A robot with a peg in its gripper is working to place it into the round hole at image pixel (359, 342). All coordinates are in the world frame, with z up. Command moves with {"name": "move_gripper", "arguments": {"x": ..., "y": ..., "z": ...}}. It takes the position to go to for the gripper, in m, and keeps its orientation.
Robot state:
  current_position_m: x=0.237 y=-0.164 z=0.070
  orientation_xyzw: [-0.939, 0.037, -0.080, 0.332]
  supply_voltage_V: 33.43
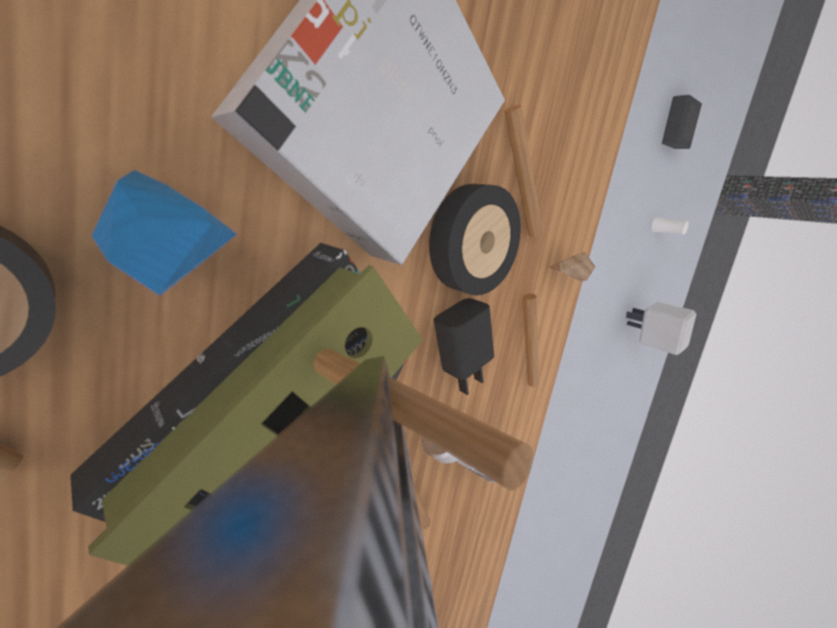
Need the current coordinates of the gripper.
x=0.237 y=-0.164 z=0.070
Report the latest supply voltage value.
33.43 V
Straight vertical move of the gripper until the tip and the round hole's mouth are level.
{"name": "move_gripper", "arguments": {"x": 0.237, "y": -0.164, "z": 0.067}}
